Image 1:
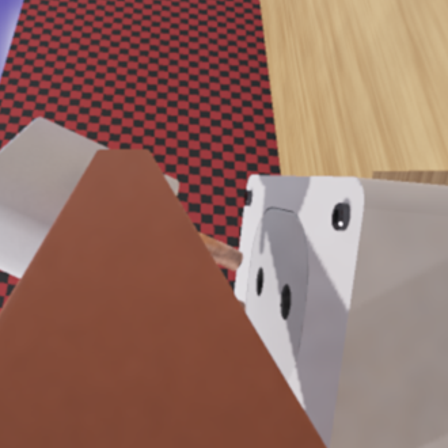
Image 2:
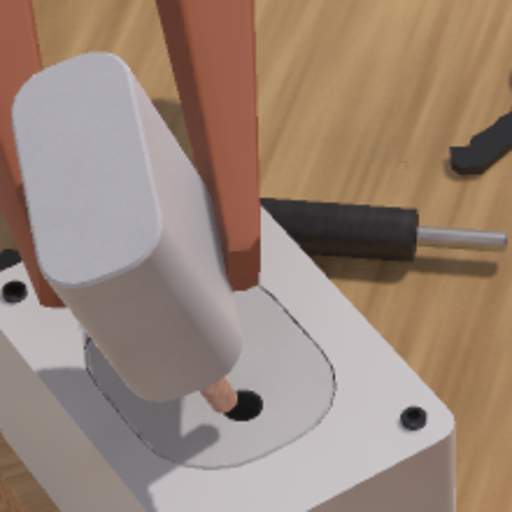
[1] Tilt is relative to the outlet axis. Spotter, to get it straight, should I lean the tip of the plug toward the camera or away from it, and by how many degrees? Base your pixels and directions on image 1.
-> Toward the camera, 4°

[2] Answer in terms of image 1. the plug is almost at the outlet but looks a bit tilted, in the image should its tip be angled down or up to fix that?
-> its tip should be angled up.

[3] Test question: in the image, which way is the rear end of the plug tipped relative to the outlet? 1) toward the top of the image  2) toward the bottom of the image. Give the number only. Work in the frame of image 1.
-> 1

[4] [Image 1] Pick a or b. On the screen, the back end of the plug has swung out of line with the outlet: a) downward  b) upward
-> b

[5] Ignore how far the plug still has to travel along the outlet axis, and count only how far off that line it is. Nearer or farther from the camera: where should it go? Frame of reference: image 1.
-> nearer

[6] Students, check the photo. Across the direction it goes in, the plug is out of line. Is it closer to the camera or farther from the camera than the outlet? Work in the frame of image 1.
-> Farther

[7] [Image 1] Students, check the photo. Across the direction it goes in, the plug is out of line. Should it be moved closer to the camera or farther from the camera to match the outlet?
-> Closer
